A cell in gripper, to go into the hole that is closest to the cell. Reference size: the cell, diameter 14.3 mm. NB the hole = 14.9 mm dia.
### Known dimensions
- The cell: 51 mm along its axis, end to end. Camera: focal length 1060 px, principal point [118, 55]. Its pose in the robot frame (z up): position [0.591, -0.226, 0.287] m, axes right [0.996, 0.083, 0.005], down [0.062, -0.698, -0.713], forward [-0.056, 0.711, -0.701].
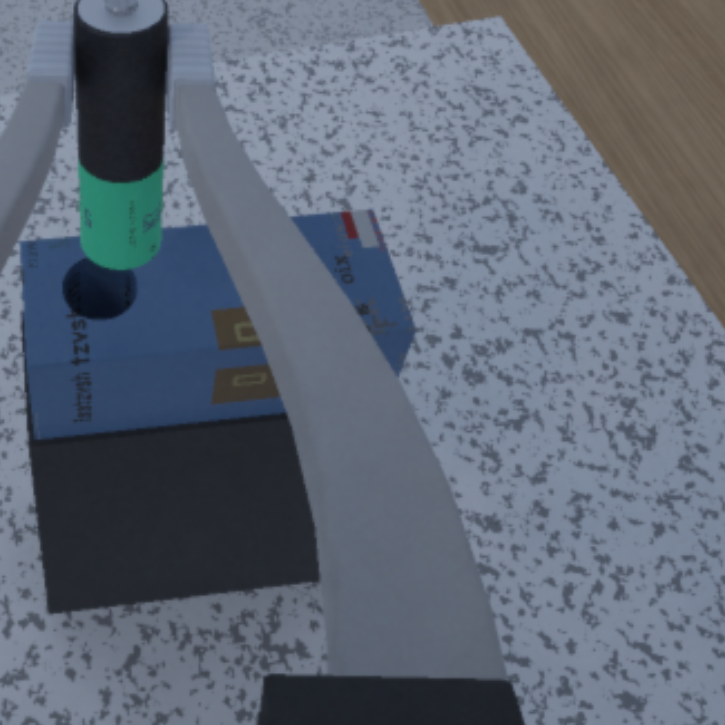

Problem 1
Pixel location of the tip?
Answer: [120, 240]
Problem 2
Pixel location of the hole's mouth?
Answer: [99, 287]
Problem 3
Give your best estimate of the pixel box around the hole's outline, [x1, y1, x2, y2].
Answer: [62, 255, 137, 320]
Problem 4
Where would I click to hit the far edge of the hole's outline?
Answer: [100, 255]
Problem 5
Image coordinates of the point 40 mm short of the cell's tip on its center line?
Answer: [121, 60]
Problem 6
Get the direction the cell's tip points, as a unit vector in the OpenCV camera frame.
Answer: [0.00, 0.80, 0.60]
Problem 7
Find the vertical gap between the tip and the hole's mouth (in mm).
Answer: 23.6 mm
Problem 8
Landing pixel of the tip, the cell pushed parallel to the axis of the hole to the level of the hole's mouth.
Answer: [120, 312]
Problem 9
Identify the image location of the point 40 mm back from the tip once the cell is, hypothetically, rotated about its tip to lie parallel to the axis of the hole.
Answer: [122, 83]
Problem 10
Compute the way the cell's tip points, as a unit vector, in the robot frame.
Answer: [0.02, -0.13, -0.99]
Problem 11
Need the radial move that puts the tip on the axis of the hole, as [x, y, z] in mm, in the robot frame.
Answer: [-4.4, 5.4, 0.0]
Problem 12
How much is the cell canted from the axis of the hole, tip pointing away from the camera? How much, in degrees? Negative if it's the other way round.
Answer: -8
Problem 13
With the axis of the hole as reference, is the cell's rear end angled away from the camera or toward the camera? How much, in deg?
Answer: away, 8 deg
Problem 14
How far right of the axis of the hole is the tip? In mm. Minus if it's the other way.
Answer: 3.9
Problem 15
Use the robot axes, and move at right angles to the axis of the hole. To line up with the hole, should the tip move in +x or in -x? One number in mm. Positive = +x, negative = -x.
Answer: -4.4
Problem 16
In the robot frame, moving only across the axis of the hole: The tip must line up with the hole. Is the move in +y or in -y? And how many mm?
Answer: +y, 5.4 mm
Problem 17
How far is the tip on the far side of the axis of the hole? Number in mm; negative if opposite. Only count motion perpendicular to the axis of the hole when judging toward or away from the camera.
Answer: -5.8
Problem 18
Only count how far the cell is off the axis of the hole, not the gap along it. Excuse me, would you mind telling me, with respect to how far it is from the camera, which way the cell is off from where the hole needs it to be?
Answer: Too near the camera
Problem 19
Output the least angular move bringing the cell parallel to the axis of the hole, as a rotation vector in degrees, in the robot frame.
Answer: [8, 1, 0]
